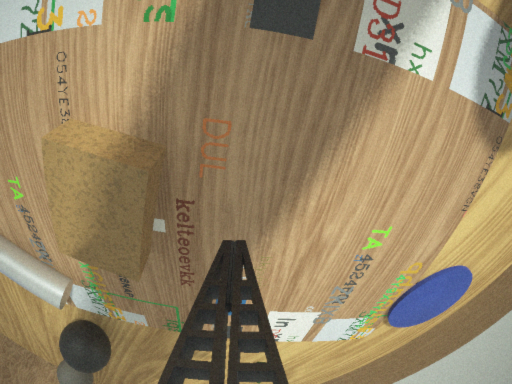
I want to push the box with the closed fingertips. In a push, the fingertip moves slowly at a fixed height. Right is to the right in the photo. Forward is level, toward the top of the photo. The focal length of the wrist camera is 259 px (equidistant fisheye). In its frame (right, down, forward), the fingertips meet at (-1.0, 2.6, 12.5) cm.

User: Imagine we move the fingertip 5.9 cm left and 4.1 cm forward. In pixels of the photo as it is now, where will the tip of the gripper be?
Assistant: (100, 175)

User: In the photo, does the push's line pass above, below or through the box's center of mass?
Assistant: Above it

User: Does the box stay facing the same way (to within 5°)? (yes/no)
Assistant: no

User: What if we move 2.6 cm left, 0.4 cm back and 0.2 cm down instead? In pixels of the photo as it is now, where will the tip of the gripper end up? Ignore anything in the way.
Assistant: (185, 247)

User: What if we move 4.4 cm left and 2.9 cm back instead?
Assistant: (162, 277)

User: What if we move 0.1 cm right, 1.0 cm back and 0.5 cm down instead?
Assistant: (237, 252)
